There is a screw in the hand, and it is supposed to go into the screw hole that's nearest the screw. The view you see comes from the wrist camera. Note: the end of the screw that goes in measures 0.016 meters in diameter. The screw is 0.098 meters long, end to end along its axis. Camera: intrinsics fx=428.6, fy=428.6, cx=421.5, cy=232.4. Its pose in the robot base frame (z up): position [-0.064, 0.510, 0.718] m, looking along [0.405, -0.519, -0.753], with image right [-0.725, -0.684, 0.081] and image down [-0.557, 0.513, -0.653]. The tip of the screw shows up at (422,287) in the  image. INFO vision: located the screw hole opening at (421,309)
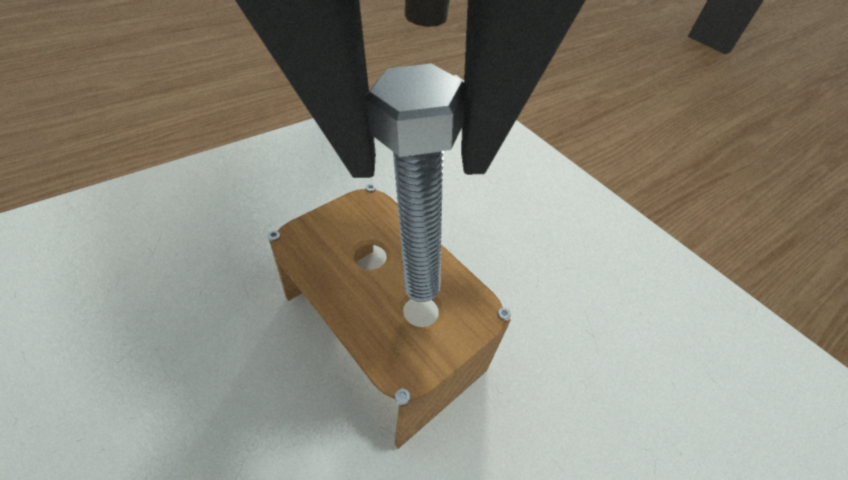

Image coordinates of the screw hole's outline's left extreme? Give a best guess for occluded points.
(403,306)

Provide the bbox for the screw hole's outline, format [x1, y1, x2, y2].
[403, 294, 439, 325]

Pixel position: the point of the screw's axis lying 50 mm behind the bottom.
(420,210)

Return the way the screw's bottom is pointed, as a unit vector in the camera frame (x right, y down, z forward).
[0.02, 0.65, 0.76]

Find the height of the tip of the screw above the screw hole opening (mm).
11.4 mm

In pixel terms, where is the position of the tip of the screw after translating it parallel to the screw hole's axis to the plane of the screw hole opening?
(420,301)

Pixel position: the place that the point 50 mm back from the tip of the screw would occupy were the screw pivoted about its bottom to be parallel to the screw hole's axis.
(433,209)

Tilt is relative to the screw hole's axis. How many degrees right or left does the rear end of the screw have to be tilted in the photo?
6° right.

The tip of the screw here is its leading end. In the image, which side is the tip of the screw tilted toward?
Right

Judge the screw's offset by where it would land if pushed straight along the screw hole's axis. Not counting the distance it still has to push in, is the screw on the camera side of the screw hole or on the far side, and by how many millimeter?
On the far side, 4.2 mm.

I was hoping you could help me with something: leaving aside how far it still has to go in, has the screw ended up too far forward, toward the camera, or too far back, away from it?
back

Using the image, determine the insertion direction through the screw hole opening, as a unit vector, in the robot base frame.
[0.00, 0.00, -1.00]

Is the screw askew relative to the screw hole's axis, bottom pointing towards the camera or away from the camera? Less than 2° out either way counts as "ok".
ok

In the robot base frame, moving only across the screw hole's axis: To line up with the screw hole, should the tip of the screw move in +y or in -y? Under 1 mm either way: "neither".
+y

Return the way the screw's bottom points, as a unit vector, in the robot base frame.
[-0.07, -0.07, -1.00]

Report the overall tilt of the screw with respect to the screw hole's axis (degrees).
6°
